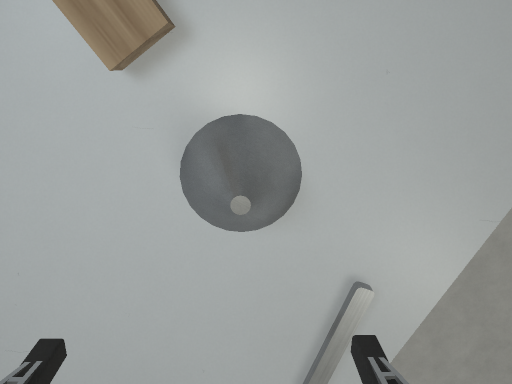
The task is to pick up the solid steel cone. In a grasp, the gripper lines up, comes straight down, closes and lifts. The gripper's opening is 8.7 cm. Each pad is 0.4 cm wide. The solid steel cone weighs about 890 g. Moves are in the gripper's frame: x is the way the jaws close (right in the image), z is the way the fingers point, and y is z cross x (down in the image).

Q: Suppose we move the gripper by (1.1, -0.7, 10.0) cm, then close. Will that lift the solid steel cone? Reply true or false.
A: false
